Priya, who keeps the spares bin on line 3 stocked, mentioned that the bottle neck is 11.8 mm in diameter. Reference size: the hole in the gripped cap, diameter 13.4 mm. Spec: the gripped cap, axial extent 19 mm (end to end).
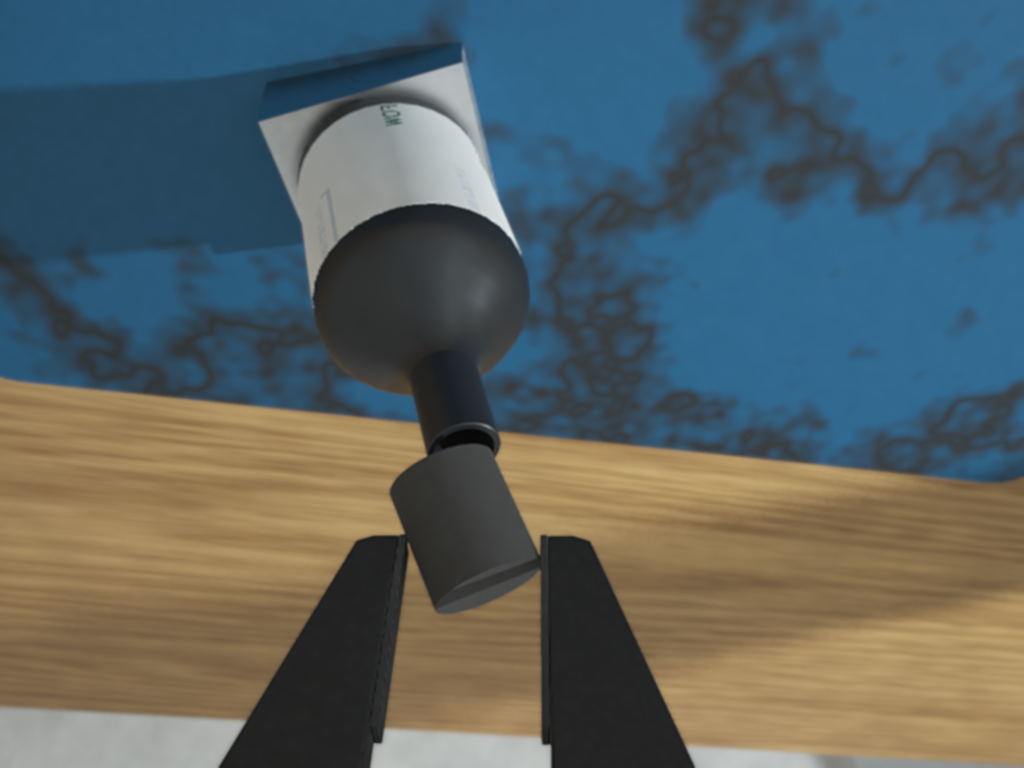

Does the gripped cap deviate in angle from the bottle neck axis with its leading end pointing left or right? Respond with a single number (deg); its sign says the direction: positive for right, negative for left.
-8
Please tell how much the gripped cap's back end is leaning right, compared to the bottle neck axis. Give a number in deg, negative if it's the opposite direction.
8
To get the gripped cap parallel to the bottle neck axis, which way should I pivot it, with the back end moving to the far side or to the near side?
near side
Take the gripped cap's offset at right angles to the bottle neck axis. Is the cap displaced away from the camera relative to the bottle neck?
No
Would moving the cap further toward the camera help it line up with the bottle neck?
No
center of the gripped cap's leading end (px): (441, 472)
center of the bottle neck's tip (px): (464, 450)
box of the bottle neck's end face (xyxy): [427, 423, 501, 476]
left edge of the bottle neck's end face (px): (427, 460)
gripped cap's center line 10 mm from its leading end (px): (466, 532)
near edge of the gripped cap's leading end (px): (437, 450)
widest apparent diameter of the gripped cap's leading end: 111 px
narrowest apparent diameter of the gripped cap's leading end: 41 px
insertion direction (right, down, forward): [-0.24, -0.66, 0.71]
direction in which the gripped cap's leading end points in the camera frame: [-0.40, -0.81, 0.44]
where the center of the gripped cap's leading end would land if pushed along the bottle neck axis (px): (435, 449)
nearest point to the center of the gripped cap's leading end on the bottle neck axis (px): (470, 473)
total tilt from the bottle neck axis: 20°
